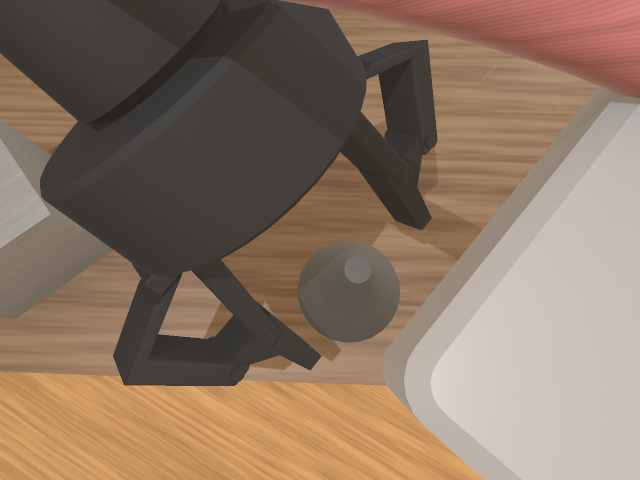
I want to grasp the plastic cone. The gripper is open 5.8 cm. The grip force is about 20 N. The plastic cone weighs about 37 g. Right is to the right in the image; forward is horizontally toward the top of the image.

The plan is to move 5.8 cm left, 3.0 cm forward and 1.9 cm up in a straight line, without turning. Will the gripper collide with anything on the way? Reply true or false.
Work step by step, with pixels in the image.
Path of the gripper's tip: (360, 284) to (194, 189)
Height above the table: 4.0 cm to 5.9 cm
Nothing is in the way.
Answer: false
